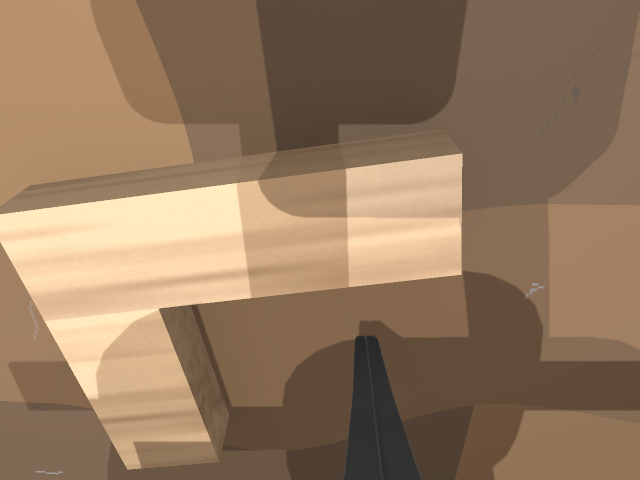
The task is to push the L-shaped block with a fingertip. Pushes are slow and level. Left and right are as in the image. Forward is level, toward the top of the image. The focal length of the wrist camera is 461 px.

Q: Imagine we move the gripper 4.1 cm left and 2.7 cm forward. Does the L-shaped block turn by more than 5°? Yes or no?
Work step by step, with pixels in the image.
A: The push goes from [365, 346] to [150, 233].
In the image, it goes mostly left.
The center of mass is at [201, 289].
The push's line passes above the center of mass.
Pushing left, above the center of mass, turns it counterclockwise.
Answer: Yes

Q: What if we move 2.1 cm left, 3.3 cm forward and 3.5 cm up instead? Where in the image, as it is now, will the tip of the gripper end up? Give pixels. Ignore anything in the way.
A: [213, 340]

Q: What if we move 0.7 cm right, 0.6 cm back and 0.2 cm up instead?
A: [396, 375]
